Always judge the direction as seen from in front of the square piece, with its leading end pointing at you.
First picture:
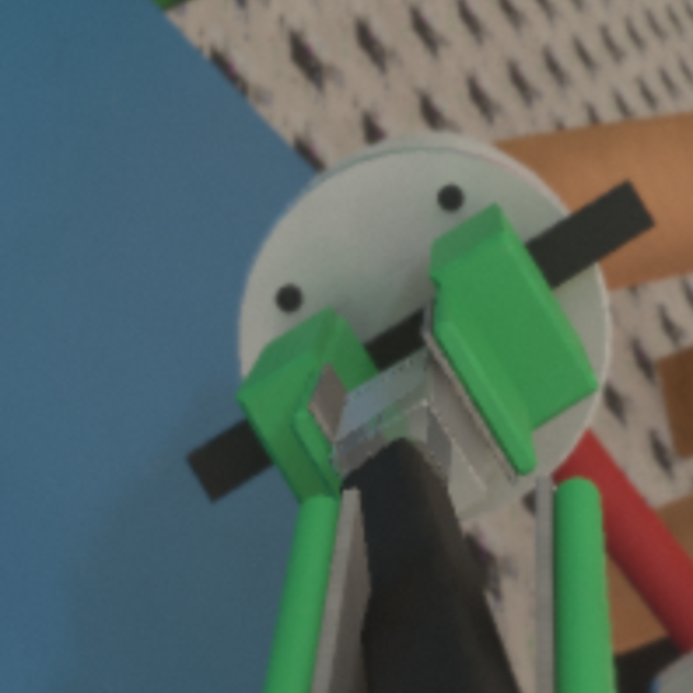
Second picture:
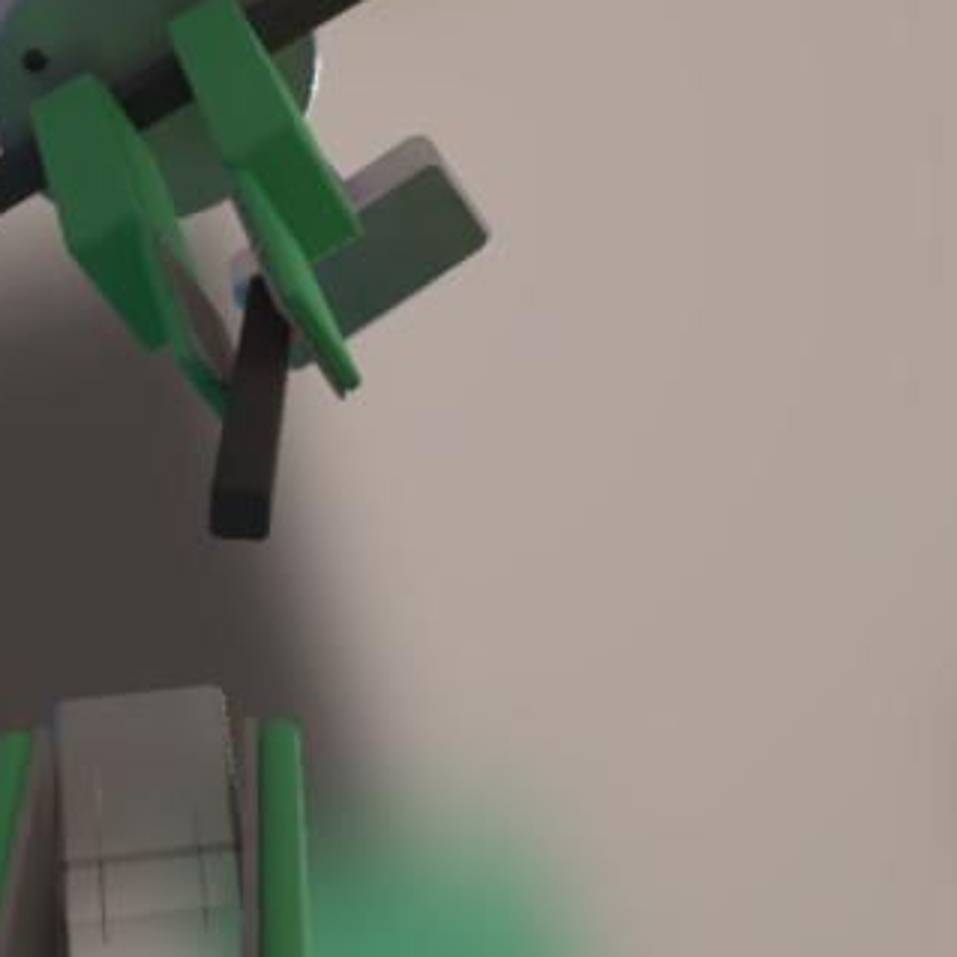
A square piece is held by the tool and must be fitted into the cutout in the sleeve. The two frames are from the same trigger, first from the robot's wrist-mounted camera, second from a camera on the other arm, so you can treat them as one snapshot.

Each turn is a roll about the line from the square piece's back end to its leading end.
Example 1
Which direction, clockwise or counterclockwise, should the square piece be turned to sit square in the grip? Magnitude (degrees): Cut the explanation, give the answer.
32° counterclockwise

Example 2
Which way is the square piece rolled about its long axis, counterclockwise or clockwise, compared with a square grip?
clockwise
